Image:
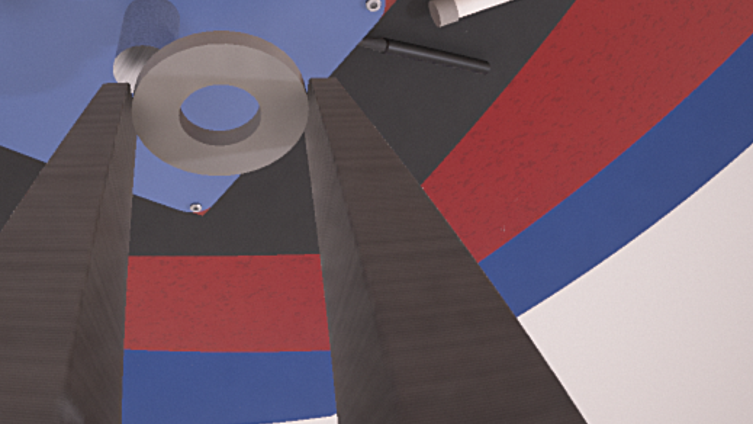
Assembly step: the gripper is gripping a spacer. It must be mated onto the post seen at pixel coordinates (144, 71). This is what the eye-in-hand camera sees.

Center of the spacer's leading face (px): (219, 101)
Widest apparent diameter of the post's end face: 63 px
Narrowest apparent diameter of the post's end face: 50 px
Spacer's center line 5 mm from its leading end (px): (220, 115)
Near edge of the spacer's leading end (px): (228, 30)
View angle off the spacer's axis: 41.0°
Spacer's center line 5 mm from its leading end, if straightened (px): (220, 115)
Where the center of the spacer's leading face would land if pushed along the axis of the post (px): (219, 73)
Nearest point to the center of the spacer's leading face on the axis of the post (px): (140, 99)

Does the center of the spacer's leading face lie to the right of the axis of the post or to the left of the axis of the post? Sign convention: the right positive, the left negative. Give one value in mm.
19.2
